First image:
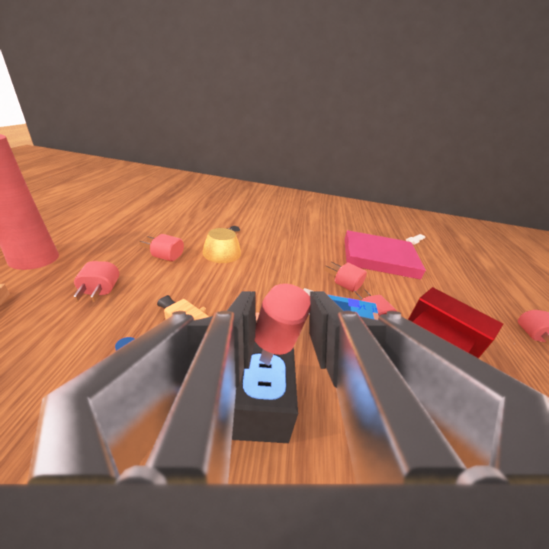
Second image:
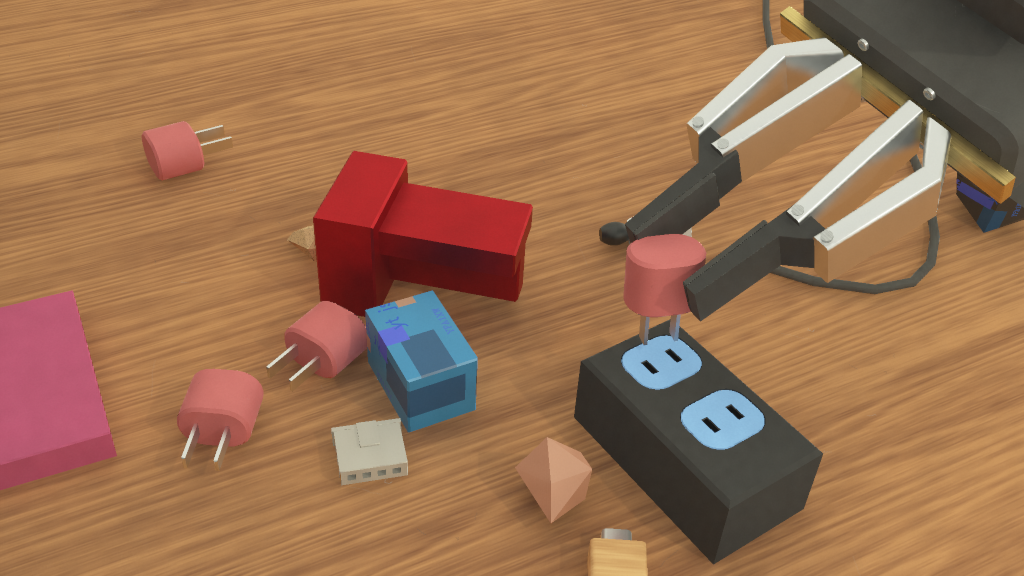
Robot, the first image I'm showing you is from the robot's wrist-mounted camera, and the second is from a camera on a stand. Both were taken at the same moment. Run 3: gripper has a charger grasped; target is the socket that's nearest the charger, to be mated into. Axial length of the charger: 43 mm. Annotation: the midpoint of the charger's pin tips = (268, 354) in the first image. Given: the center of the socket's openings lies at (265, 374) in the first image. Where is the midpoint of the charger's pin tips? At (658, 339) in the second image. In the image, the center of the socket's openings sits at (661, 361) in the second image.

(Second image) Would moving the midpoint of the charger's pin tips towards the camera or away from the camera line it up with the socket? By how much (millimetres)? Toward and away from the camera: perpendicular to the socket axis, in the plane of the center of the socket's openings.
away, 2.2 mm
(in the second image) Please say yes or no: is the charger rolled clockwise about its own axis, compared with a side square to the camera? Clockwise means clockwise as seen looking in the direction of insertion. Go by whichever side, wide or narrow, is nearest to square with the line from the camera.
no
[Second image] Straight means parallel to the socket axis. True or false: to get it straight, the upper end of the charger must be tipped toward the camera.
True
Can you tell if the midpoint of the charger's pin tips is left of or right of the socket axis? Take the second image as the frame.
left
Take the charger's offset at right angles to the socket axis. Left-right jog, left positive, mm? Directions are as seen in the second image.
-3.0 mm
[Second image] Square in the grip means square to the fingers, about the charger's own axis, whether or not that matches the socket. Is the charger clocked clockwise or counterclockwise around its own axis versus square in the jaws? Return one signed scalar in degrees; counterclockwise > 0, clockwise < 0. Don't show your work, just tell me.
-23
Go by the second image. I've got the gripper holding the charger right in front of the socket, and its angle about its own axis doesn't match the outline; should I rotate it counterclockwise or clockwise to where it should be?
Rotate it 23° counterclockwise.
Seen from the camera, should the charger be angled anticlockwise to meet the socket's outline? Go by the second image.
Yes
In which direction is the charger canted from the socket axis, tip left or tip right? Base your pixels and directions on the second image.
right
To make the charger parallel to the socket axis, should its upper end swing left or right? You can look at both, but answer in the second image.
right
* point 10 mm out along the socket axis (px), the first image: (266, 363)
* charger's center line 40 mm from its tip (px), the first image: (287, 304)
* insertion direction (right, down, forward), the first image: [-0.12, 0.80, 0.58]
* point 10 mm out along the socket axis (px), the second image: (665, 343)
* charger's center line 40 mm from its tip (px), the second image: (666, 254)
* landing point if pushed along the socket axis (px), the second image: (653, 363)
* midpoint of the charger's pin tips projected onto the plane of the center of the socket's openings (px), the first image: (266, 369)
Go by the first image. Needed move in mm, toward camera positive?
3.7 mm
